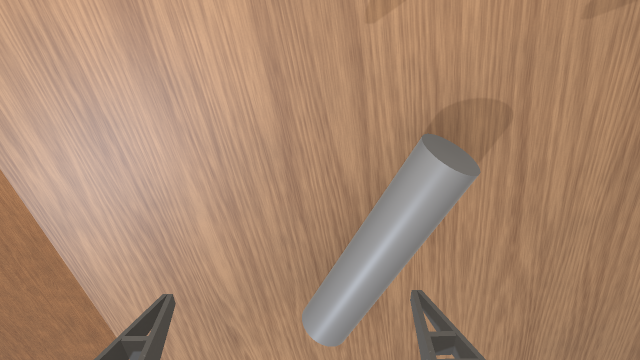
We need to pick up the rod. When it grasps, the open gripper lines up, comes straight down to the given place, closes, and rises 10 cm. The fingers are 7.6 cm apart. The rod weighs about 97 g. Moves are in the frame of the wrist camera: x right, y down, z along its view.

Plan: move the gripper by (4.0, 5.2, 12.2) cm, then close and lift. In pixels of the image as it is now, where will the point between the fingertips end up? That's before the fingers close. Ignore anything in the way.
(372, 327)

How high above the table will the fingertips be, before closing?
2.5 cm

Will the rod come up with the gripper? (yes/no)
no
